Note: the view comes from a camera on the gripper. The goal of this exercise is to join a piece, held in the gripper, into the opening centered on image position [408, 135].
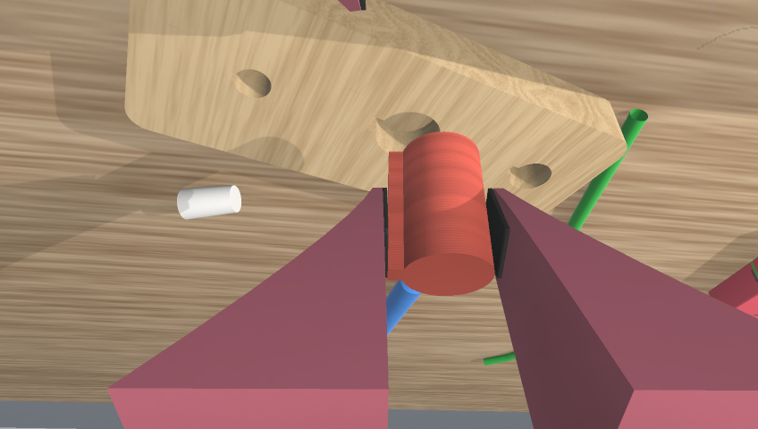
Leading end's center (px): [439, 159]
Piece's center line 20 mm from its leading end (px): [444, 219]
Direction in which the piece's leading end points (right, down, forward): [0.02, -0.82, 0.57]
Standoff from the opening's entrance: 27.7 mm
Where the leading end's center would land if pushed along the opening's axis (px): [432, 90]

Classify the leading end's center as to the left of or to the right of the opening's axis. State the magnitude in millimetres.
Right, 9.1 mm

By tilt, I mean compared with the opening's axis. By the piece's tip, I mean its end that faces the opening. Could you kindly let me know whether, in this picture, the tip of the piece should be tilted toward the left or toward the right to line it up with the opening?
The tip should be tilted toward the left.

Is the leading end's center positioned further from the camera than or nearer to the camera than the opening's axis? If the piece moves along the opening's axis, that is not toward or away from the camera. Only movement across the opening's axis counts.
Nearer

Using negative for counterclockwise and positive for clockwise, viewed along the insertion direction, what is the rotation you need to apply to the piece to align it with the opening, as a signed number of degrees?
+25°

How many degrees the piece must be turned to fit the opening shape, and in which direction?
25° clockwise
